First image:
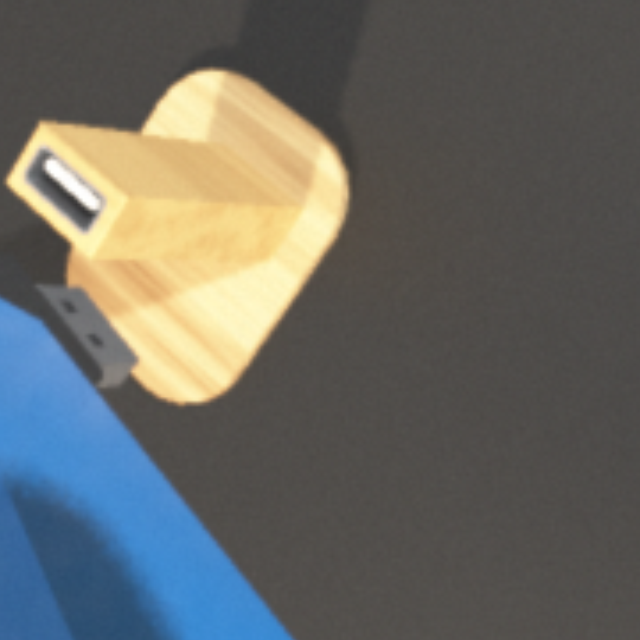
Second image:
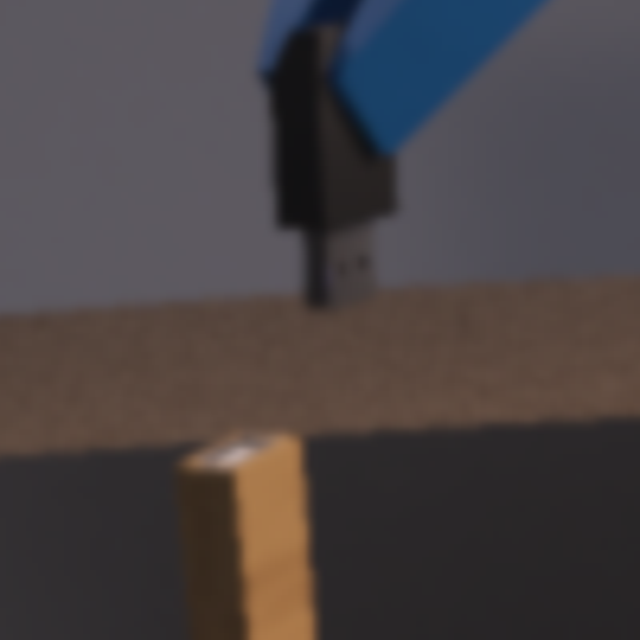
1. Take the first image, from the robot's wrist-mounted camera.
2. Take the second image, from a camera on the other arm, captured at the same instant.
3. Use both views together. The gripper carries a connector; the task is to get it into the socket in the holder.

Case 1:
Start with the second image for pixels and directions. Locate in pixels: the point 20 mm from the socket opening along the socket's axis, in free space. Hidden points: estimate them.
(227, 307)

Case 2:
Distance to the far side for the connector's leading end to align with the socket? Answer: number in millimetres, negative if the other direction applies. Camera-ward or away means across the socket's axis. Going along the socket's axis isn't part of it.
-18.8

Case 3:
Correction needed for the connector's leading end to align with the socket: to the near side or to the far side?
near side

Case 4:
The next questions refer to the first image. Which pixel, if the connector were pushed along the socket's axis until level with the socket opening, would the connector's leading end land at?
(174, 330)

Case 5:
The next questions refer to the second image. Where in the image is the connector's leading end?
(341, 302)

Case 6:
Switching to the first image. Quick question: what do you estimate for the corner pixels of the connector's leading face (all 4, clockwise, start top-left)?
(81, 284), (142, 359), (119, 386), (60, 311)

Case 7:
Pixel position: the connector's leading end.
(100, 334)

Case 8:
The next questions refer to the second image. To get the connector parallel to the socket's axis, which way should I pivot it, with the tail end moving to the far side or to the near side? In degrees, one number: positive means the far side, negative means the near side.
1

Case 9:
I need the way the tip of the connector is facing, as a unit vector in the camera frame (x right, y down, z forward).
[0.02, 0.93, 0.38]

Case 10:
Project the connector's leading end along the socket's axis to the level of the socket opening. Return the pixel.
(347, 409)

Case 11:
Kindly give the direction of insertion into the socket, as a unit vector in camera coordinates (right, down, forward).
[0.04, 0.93, 0.36]

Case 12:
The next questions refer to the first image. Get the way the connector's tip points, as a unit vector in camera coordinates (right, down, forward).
[0.67, 0.00, 0.74]

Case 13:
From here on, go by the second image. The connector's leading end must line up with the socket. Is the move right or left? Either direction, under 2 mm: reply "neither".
left

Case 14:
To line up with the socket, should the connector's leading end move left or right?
left

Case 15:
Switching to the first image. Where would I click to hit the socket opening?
(64, 189)

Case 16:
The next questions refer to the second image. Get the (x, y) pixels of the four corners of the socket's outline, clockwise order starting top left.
(198, 461), (245, 437), (276, 440), (229, 463)

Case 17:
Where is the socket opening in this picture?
(237, 450)

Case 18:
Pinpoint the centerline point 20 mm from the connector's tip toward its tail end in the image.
(336, 166)
